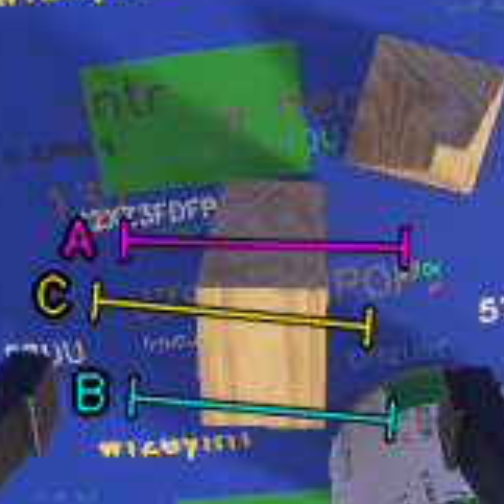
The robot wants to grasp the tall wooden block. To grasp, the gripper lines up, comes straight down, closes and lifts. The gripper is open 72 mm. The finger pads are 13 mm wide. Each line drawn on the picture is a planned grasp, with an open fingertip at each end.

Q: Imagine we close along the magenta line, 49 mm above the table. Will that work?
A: Yes
